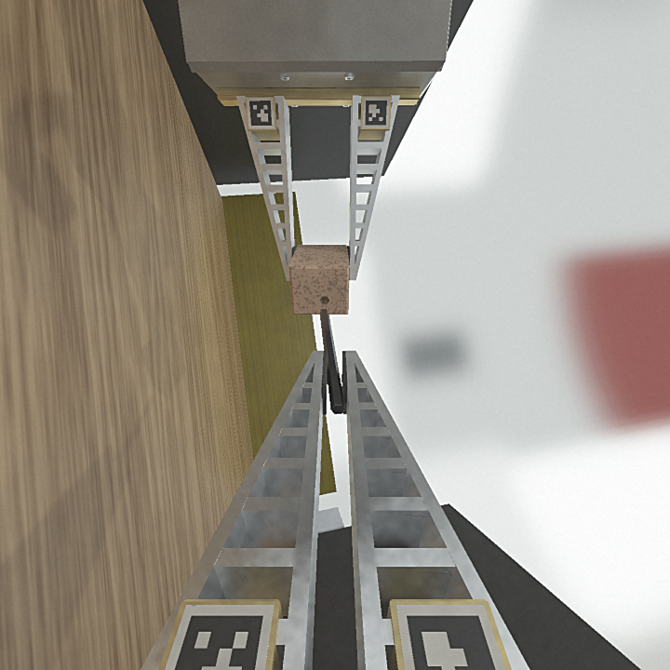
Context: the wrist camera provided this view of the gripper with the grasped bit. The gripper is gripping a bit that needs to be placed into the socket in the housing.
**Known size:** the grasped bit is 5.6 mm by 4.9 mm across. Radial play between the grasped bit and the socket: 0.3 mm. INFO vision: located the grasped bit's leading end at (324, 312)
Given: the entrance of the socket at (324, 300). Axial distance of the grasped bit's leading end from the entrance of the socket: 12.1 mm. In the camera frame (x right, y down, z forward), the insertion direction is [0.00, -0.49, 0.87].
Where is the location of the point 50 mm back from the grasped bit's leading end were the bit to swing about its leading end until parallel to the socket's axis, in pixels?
(321, 359)
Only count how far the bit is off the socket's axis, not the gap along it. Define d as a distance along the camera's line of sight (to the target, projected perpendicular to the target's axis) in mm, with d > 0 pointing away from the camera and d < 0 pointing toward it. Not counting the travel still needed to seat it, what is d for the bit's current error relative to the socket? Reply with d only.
2.5
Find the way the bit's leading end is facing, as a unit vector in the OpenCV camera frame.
[-0.09, -0.50, 0.86]
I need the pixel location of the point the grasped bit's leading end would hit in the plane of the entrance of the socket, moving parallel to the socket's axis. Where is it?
(324, 304)
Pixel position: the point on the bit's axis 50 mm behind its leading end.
(331, 360)
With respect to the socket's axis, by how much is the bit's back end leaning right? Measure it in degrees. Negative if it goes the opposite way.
+5
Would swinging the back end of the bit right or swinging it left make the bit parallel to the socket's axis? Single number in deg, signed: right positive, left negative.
-5
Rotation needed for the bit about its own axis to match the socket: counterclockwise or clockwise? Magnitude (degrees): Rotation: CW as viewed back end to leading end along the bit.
Hard to tell from this view: somewhere between 11° clockwise and 17° counterclockwise. A closer look or another angle would help.
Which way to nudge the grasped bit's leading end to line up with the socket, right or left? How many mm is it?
Left, 0.3 mm
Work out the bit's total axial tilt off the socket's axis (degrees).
5°
